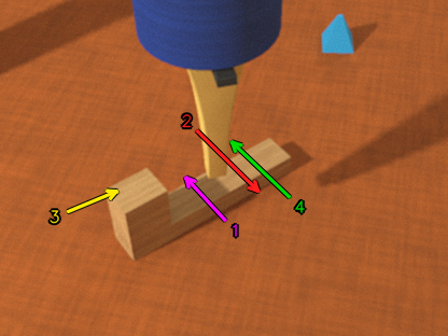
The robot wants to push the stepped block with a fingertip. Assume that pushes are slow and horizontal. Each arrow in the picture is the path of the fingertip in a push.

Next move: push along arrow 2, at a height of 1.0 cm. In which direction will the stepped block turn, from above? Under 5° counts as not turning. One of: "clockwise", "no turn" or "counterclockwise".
clockwise
